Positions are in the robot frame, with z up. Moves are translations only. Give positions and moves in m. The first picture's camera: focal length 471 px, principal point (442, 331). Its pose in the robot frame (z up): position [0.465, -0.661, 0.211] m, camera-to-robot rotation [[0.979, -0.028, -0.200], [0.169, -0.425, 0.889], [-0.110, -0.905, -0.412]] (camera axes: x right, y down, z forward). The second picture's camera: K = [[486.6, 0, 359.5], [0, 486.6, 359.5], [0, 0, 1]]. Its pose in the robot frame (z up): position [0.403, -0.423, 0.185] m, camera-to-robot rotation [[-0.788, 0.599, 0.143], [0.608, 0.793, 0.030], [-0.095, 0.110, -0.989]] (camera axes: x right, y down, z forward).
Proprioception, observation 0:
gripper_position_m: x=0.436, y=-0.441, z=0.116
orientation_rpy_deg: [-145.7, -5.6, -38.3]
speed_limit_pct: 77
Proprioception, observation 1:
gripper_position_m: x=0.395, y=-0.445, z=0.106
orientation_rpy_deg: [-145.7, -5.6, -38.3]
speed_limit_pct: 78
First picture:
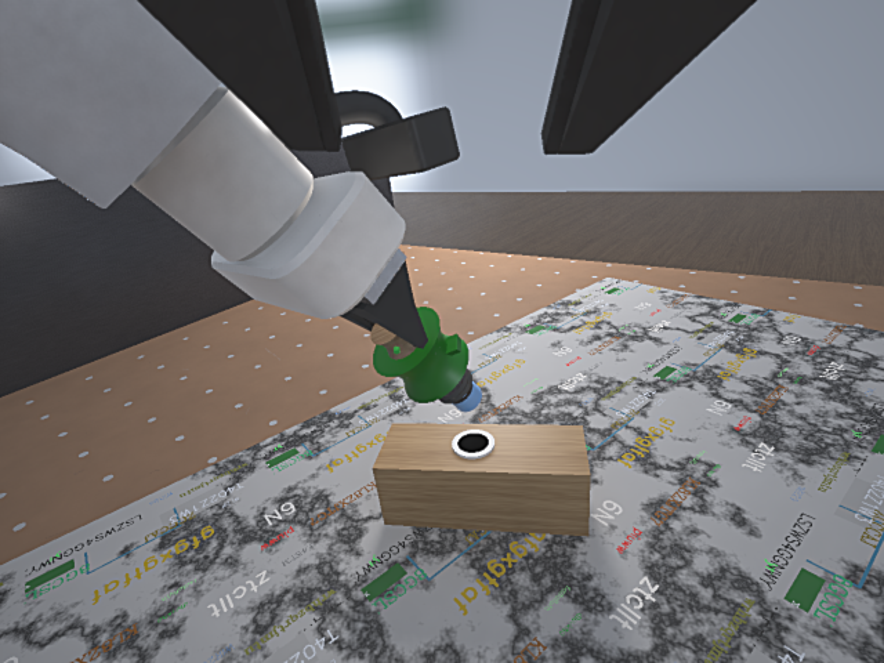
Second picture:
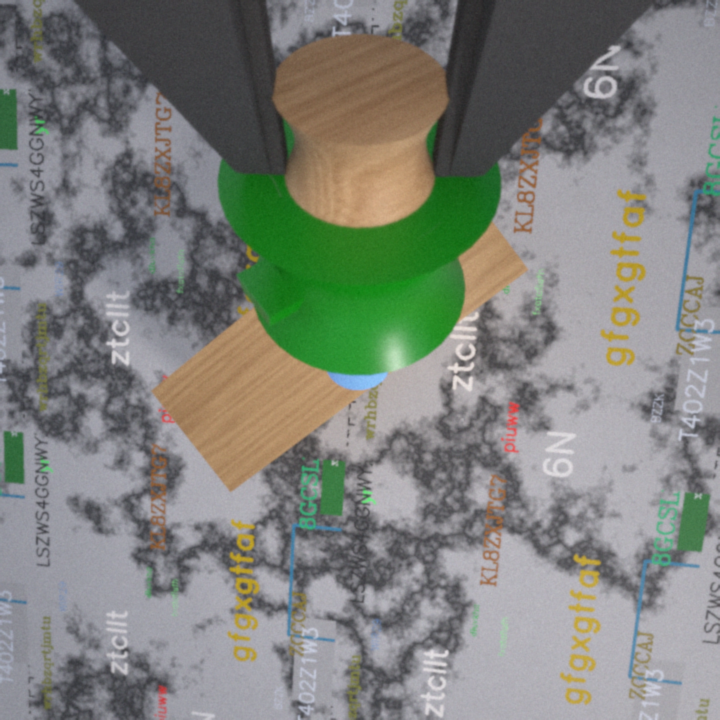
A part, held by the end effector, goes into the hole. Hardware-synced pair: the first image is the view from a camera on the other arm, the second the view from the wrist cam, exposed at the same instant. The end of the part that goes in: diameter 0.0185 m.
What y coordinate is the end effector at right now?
-0.445
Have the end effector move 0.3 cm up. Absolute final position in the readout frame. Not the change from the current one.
x=0.395, y=-0.445, z=0.109
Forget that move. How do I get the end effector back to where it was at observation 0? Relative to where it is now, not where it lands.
x=0.041, y=0.004, z=0.010
